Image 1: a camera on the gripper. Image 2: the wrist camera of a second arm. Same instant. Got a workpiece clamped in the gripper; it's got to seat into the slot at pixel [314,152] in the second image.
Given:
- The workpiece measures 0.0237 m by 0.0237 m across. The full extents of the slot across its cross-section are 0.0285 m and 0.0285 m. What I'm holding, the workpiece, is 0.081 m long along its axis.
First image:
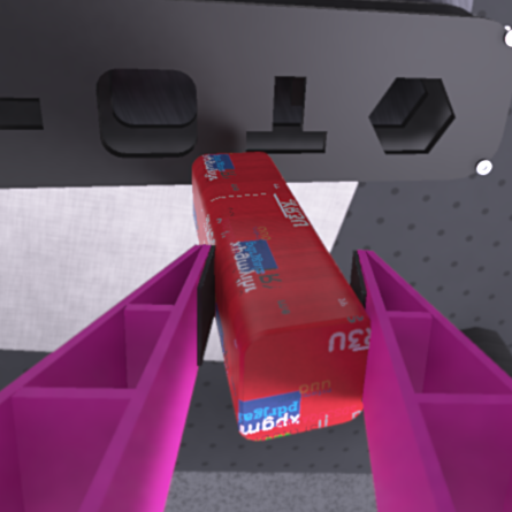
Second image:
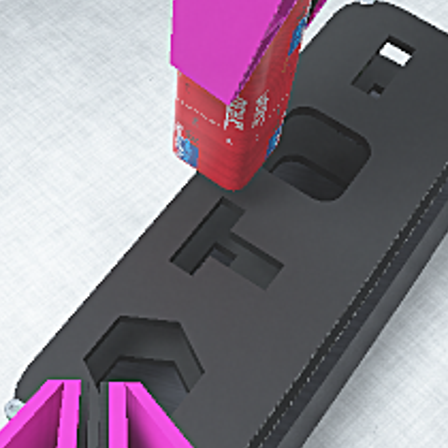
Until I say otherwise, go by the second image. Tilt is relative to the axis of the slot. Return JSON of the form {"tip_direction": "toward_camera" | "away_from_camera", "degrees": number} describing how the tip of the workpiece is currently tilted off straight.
{"tip_direction": "away_from_camera", "degrees": 6}
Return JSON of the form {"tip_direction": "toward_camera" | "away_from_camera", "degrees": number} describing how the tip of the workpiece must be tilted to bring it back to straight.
{"tip_direction": "toward_camera", "degrees": 6}
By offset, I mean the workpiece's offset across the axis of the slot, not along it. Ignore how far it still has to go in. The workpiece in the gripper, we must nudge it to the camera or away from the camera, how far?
Away from the camera, 15.6 mm.
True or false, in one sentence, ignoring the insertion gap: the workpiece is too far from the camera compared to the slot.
False, it is not too far from the camera.
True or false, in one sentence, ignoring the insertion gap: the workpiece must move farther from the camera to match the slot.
True, it must move farther from the camera.
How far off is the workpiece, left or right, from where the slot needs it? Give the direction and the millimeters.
25.5 mm left
